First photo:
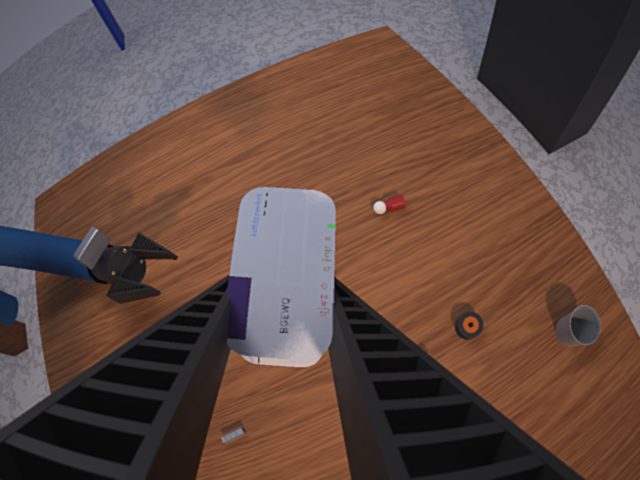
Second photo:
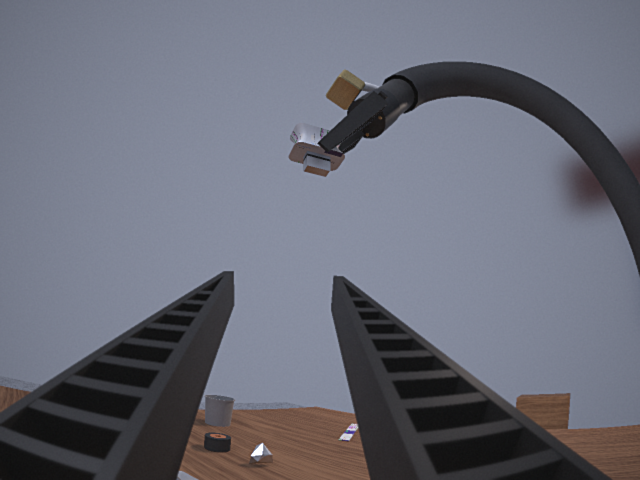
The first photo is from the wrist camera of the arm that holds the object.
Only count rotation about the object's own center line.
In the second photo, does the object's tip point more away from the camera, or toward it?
toward
